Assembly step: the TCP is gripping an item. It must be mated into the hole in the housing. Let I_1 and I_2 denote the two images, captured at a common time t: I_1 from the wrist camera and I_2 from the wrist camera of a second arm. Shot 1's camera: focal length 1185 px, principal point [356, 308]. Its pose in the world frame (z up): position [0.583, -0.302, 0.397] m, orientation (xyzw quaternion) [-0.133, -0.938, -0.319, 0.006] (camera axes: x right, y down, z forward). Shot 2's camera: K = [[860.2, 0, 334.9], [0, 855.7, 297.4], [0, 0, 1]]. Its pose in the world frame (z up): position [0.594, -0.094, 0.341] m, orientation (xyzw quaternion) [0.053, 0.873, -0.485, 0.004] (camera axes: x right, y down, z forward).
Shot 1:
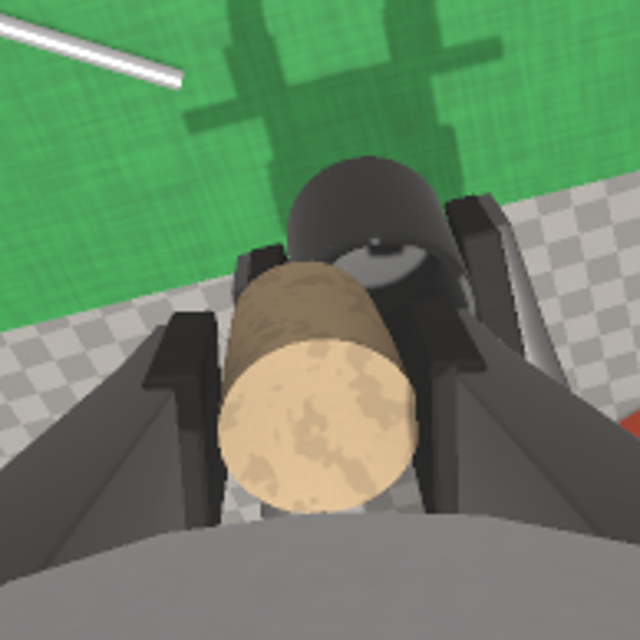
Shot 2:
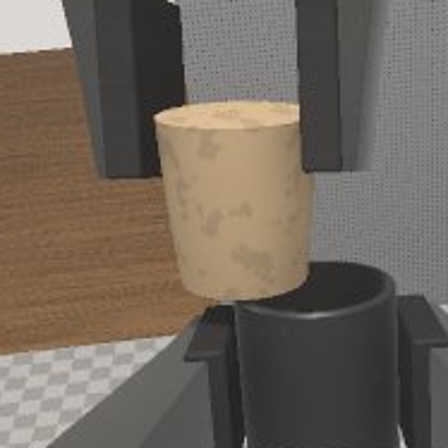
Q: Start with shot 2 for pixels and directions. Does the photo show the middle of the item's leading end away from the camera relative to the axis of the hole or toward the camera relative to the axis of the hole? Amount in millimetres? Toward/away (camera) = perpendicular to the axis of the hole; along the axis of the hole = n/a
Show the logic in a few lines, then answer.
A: Shot 2: leading end at [244, 276], hole at [314, 285]
Shot 1: leading end at [304, 328], hole at [386, 321]
Let g be the gap along the axis, d the offset away from shot 2's camera, and s the offset to the right in shot 2
s ≈ -10.5 mm
In shot 2 it looks 1.8 mm out along the axis: 0.94 g + 0.33 d + 0.01 s = 1.8
In shot 1 it looks -1.5 mm out along the axis: 0.45 g - 0.89 d - 0.05 s = -1.5
Solving: g = 1.0 mm, d = 2.8 mm
Answer: 2.8 mm away
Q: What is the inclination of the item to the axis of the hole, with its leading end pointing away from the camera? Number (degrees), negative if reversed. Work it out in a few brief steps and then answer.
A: If it were straight, the item would be seen about 71° from end-on
It's seen about 70° from end-on
Its tail end leans 71 - 70 = 1° toward the camera, so its leading end points away from the camera
Answer: 1
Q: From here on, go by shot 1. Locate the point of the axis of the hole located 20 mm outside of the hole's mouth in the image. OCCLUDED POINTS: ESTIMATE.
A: [403, 396]
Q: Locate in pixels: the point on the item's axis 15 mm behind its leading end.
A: [313, 385]
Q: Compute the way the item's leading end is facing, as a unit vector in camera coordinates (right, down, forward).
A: [-0.11, -0.44, 0.89]
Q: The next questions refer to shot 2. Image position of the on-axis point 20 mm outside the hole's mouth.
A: [307, 154]
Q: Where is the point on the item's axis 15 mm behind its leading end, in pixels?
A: [239, 181]
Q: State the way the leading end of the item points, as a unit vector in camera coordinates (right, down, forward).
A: [0.01, 0.93, 0.37]
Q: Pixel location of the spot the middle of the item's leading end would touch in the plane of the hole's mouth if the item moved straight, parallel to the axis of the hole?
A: [245, 283]
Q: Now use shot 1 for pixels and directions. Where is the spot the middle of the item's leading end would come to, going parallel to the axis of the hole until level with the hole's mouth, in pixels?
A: [303, 324]
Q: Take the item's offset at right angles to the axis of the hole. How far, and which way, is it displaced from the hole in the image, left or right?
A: 10.8 mm left
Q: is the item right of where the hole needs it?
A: no
